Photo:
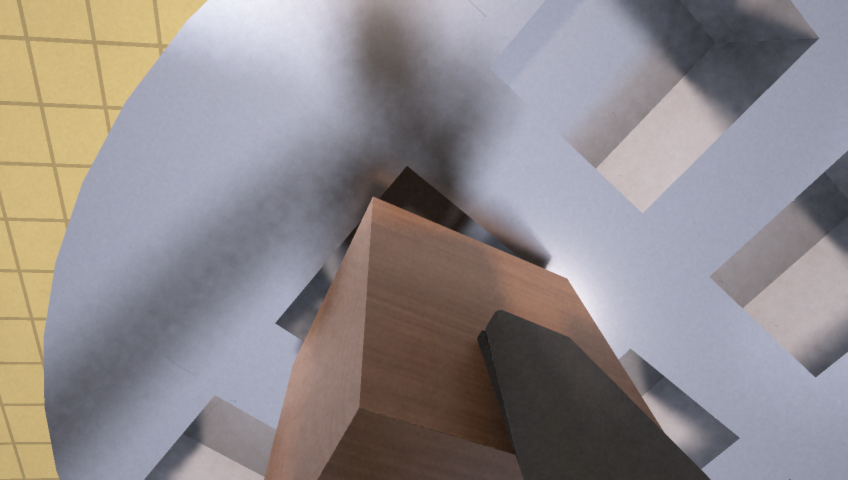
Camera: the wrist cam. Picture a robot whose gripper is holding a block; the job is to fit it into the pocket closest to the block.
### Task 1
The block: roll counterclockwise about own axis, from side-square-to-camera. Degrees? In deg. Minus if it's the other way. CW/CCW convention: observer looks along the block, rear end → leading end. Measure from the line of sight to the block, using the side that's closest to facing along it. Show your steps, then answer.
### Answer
Across its leading end, its midline runs from [329, 287] to [512, 353]
Square to the camera, that would run from [324, 335] to [527, 310]
So it's rolled about 32° clockwise
=> -32
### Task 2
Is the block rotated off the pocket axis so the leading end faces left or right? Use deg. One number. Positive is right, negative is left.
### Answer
1
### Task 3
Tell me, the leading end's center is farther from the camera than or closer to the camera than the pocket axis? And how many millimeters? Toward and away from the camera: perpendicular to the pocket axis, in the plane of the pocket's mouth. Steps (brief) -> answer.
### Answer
Leading end at [426, 322], pocket at [420, 307]
Gap along the axis ≈ 3.3 mm
Pushed straight in, it lands at [424, 314]
Its miss has a component of 7.4 px farther from the camera
Scale that way ≈ 4.25 px/mm
Offset = 7.4 / 4.25 = 1.7 mm
=> Farther, 1.7 mm
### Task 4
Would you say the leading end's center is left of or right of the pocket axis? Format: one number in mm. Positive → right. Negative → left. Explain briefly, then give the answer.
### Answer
Leading end at [426, 322], pocket at [420, 307]
Gap along the axis ≈ 3.3 mm
Pushed straight in, it lands at [424, 314]
Its miss has a component of 3.6 px right
Scale that way ≈ 4.83 px/mm
Offset = 3.6 / 4.83 = 0.7 mm
=> 0.7
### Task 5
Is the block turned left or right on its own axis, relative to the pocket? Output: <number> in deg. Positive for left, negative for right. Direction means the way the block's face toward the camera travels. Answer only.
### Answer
15
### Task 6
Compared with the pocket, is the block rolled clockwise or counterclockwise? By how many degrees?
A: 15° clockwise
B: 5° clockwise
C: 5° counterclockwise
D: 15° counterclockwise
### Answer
D
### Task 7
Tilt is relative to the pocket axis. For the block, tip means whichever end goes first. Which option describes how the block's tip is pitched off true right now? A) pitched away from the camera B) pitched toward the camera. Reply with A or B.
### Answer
B
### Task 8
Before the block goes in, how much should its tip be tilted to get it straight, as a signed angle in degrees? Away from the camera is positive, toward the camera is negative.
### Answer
+7°
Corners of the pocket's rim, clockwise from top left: [407, 165], [562, 292], [430, 422], [274, 323]
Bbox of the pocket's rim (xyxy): [274, 165, 562, 422]
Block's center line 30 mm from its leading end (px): [441, 449]
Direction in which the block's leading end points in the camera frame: [-0.06, -0.45, 0.89]
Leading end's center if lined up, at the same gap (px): [421, 315]
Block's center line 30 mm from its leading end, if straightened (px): [443, 431]
